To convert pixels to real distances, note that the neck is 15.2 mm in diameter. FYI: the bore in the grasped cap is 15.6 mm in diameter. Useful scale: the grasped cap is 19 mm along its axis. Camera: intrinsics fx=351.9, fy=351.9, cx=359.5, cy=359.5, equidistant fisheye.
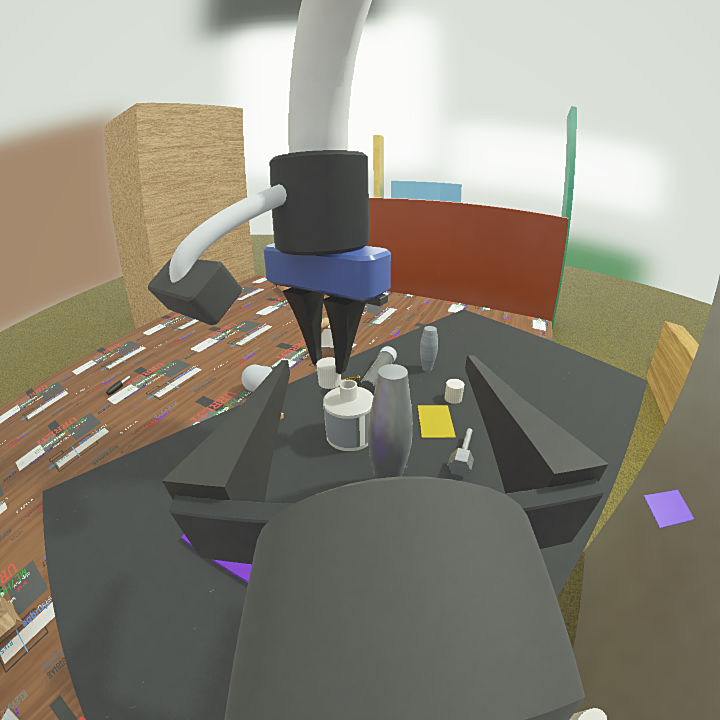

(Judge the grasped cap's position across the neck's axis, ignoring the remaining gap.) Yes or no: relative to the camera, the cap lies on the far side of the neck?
Yes
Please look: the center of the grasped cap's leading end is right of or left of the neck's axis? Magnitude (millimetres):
left, 15.5 mm
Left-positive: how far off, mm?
15.5 mm
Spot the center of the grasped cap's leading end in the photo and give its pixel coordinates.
(330, 382)
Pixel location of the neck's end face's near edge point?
(348, 389)
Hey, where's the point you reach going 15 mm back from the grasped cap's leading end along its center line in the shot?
(328, 367)
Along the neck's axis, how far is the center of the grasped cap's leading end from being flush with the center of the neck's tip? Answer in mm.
0.5 mm
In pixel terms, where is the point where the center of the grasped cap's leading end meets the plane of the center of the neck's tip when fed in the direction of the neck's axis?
(330, 382)
